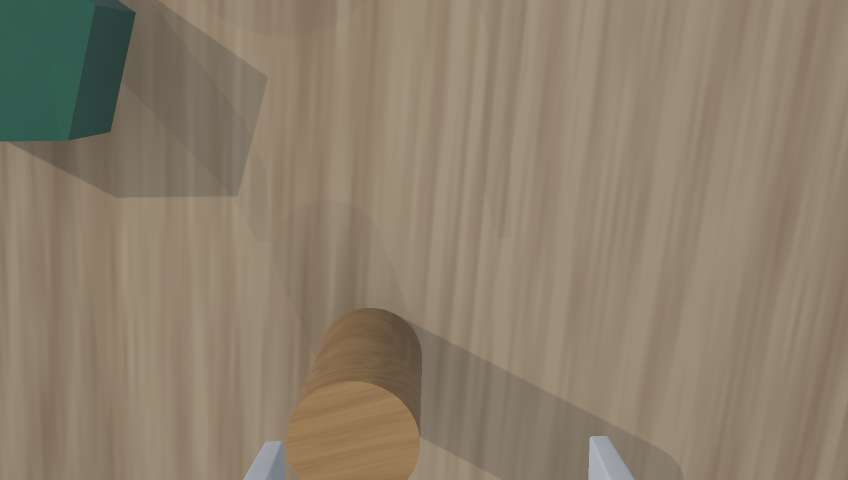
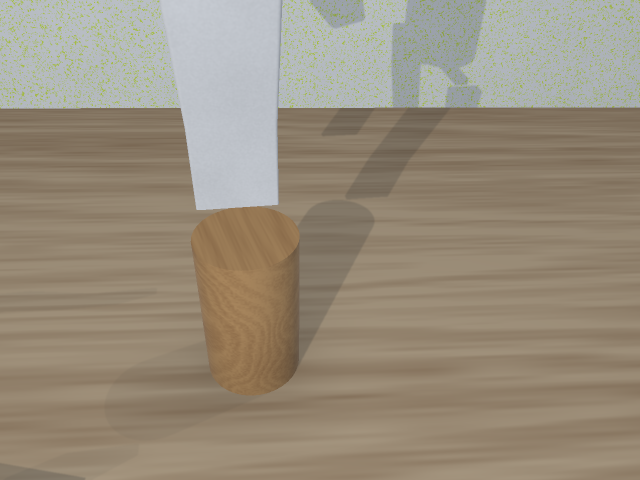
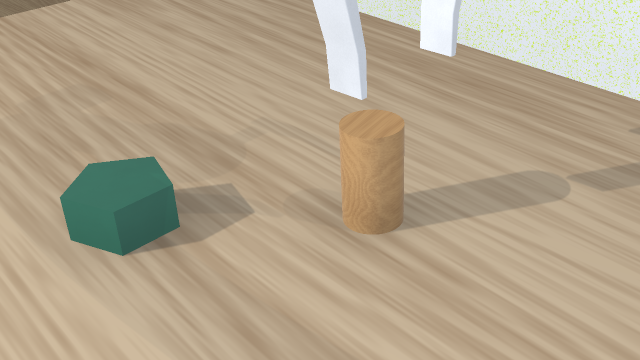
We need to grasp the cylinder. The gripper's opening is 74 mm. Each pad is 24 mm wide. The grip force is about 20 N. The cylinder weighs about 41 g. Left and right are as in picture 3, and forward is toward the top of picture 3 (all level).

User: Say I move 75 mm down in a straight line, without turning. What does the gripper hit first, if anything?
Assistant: The cylinder
